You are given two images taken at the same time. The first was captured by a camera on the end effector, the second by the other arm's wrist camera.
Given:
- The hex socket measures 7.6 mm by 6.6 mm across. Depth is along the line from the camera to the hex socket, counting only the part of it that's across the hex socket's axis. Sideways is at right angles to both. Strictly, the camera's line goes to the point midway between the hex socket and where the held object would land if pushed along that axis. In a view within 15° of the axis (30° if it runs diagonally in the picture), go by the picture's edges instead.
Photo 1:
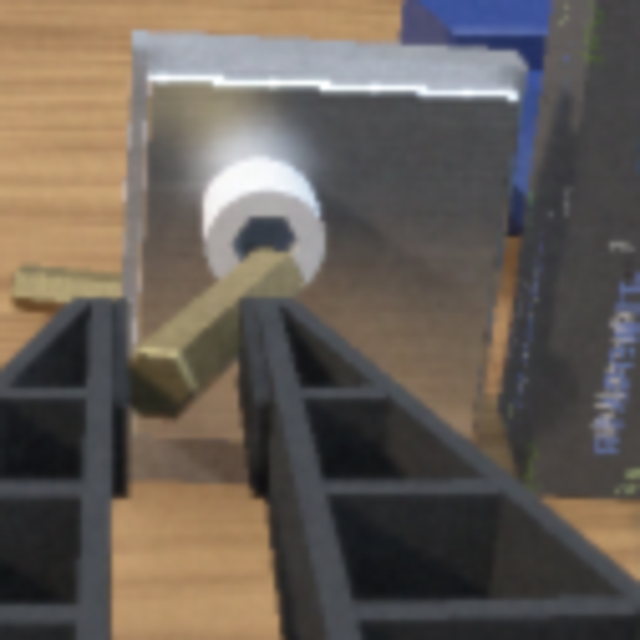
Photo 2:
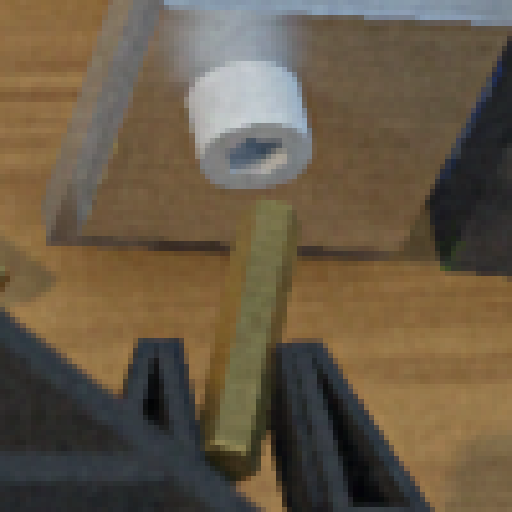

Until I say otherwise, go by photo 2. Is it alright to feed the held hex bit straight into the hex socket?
No. Swing the held hex bit's back end 14° to the right and 16° further from the camera, pivoting on its tip. Turn it 2° clockwise, as seen from its back end. Then push it straight in.
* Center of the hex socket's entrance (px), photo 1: (265, 245)
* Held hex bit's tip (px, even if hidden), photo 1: (273, 278)
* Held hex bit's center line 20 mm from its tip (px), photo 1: (222, 324)
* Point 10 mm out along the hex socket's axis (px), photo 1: (272, 282)
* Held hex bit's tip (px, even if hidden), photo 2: (270, 217)
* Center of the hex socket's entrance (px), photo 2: (256, 157)
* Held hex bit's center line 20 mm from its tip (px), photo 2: (249, 332)
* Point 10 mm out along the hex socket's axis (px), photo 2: (270, 225)
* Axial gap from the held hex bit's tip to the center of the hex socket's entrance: 9 mm
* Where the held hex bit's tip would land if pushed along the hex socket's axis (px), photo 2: (257, 157)
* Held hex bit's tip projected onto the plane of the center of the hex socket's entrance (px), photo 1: (267, 245)
